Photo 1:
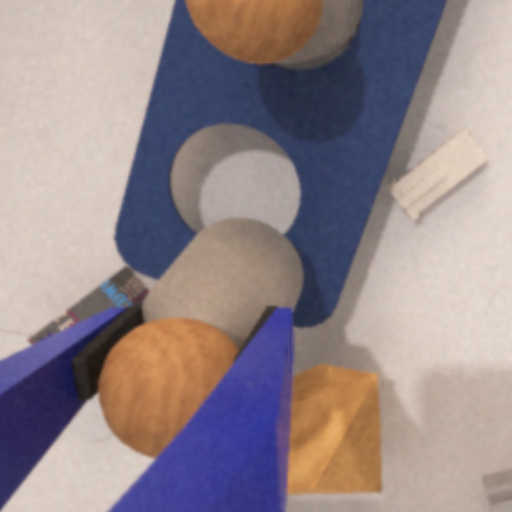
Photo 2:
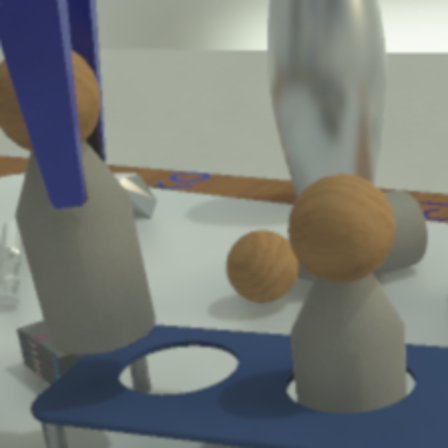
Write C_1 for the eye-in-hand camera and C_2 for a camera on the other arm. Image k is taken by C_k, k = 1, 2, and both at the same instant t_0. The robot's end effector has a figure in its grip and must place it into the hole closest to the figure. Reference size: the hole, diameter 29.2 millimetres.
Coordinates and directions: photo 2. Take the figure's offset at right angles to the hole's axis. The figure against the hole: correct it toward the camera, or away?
away
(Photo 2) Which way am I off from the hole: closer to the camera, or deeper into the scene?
Closer to the camera.
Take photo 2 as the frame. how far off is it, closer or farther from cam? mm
closer, 0.9 mm
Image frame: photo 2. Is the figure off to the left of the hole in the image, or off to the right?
It's off to the left.
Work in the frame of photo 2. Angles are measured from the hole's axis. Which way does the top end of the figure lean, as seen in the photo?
Left
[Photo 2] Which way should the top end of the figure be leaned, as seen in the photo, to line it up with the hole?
Right
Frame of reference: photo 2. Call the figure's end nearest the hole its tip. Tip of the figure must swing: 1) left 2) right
1
